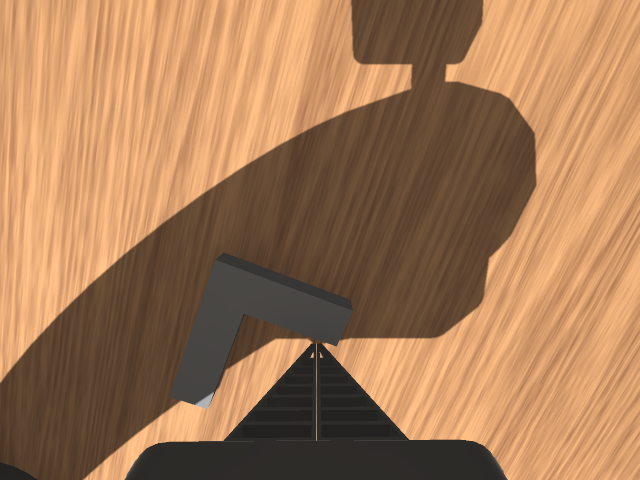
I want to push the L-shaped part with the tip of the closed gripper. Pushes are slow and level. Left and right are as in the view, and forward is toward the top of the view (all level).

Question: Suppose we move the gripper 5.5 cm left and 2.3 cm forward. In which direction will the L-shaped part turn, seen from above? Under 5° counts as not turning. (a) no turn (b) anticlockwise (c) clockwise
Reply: a
